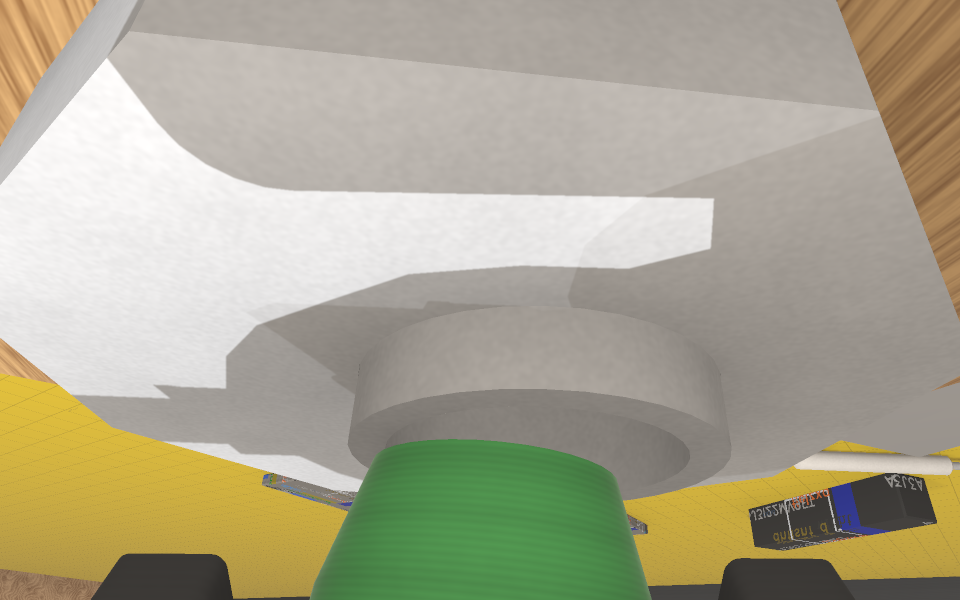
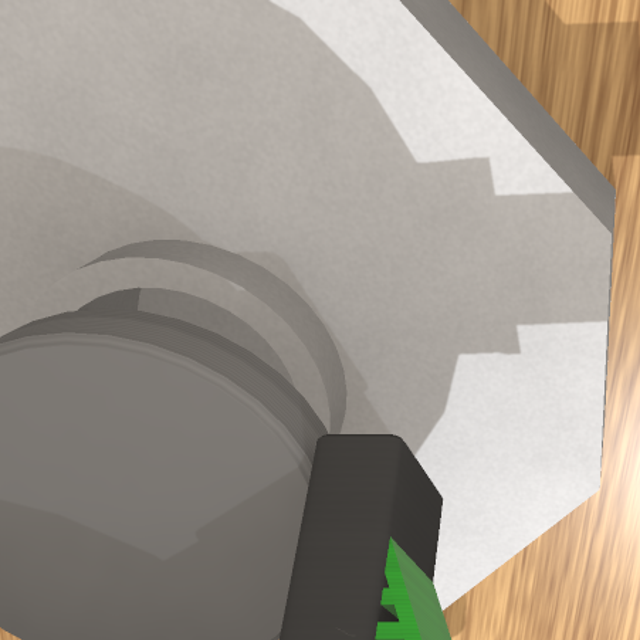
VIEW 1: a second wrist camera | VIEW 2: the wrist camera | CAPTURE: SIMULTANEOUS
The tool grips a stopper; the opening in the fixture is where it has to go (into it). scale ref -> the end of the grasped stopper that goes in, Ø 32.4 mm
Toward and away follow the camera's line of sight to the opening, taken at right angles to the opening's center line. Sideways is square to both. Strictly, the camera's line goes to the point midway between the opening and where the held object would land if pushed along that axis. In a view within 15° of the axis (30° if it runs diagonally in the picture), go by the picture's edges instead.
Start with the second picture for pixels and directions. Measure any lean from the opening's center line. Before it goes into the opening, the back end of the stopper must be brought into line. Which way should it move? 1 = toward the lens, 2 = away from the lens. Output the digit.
2
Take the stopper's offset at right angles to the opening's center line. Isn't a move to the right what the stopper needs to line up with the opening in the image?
No
